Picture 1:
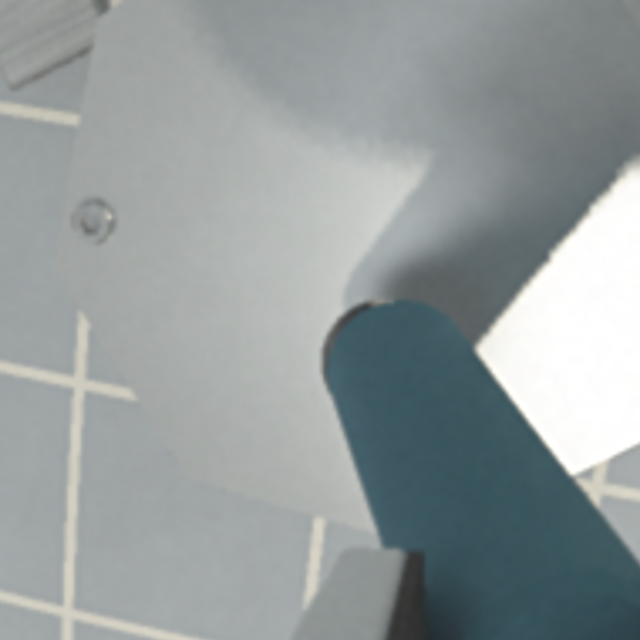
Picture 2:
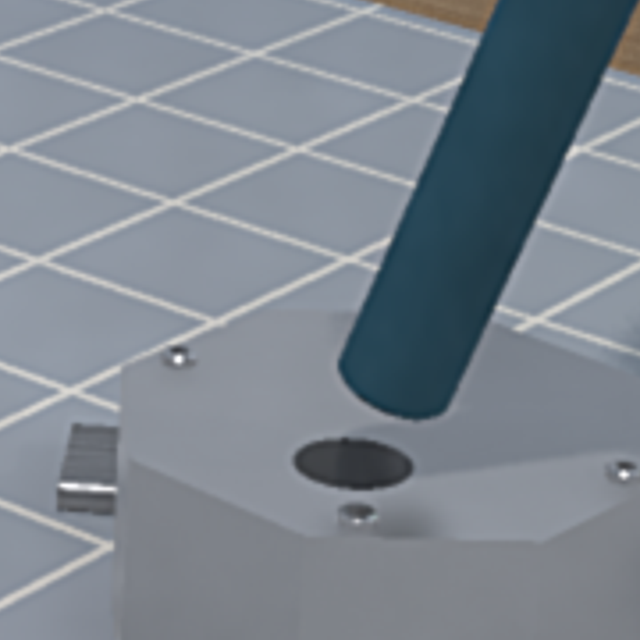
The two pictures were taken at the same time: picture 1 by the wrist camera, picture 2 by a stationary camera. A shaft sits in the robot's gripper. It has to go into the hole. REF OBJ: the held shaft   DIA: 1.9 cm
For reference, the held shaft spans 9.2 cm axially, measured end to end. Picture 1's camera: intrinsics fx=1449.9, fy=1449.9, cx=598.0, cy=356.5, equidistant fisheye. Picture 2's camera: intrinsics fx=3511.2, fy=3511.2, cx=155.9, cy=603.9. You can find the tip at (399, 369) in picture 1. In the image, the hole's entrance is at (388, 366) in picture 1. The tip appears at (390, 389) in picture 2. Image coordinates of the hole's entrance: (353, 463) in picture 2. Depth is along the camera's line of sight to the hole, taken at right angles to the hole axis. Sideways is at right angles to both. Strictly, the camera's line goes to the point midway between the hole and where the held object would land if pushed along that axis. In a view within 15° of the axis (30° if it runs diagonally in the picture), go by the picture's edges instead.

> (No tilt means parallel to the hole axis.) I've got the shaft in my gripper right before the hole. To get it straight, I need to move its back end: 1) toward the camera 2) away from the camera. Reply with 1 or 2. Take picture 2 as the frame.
2
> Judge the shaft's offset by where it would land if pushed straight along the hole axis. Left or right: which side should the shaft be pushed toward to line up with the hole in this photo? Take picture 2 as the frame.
left
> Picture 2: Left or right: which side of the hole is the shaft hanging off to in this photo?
right
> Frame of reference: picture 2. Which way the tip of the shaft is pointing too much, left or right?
It points too much to the left.
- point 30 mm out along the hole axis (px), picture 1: (343, 440)
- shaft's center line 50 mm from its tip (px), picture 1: (469, 500)
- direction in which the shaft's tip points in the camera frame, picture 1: [-0.27, -0.25, 0.93]
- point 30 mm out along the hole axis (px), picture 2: (367, 289)
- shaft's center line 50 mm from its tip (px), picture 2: (513, 120)
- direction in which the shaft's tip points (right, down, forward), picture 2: [-0.33, 0.78, 0.53]
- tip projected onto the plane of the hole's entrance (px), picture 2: (384, 461)
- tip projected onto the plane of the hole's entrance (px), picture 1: (414, 342)
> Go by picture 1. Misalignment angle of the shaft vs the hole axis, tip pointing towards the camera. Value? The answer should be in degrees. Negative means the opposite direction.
-11.4
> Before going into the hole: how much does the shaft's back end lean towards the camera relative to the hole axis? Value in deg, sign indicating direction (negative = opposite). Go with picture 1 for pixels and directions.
11.4
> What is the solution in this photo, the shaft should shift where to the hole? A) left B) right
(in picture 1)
A
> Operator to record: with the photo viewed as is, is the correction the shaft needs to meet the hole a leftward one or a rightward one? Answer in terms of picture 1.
Leftward
